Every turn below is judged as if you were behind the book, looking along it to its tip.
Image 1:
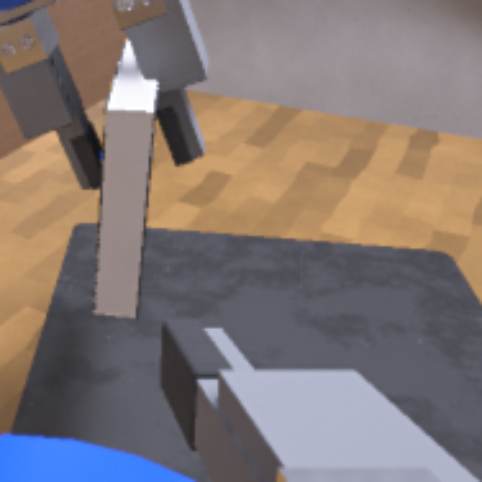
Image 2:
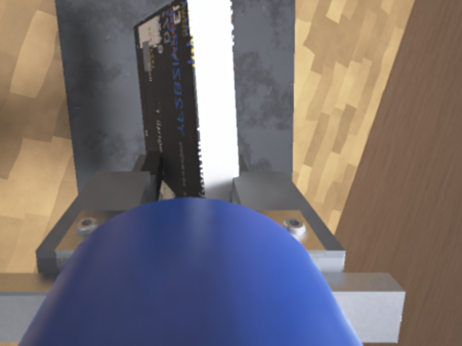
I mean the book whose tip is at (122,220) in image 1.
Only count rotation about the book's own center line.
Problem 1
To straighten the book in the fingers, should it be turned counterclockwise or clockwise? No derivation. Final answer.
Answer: Clockwise

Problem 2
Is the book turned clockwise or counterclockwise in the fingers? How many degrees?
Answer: Counterclockwise, 24°
